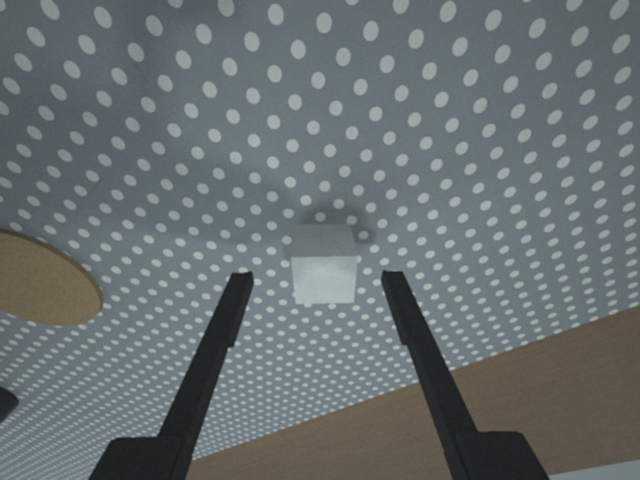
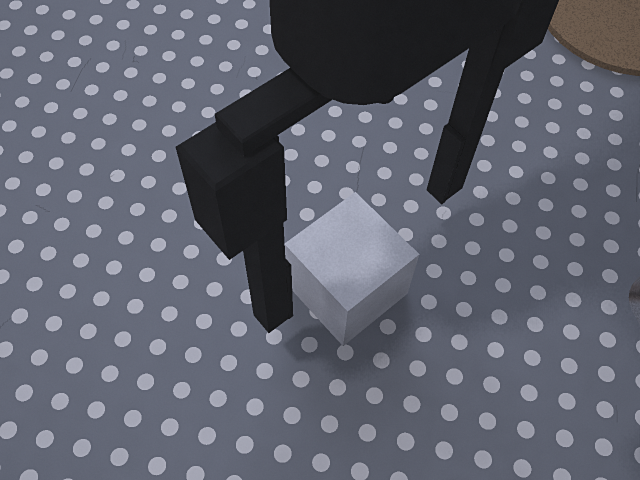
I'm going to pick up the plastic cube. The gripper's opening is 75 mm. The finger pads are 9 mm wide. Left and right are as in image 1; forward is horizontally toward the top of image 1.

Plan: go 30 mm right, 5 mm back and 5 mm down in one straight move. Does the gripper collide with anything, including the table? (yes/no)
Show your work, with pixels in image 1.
Path of the gripper's tip: (317, 275) to (366, 276)
Height above the table: 34 mm to 29 mm
After 25 mm, a finger hits the plastic cube at (294, 279).
Answer: yes
